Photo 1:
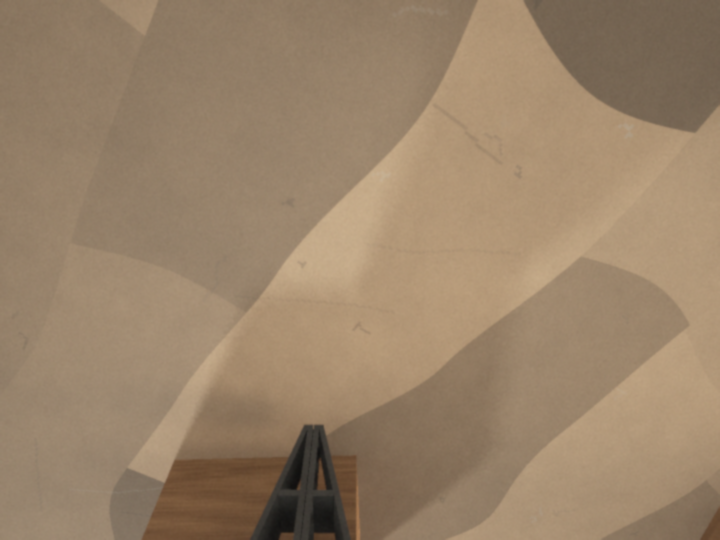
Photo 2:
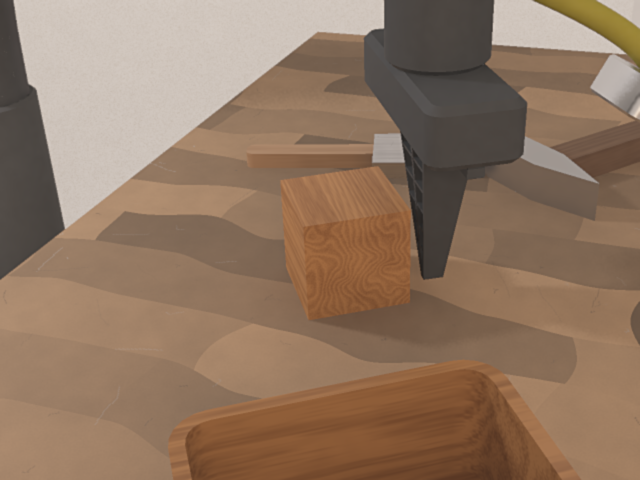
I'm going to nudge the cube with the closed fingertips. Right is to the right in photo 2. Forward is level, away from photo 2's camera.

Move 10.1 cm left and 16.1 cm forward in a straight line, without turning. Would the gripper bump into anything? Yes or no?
Yes
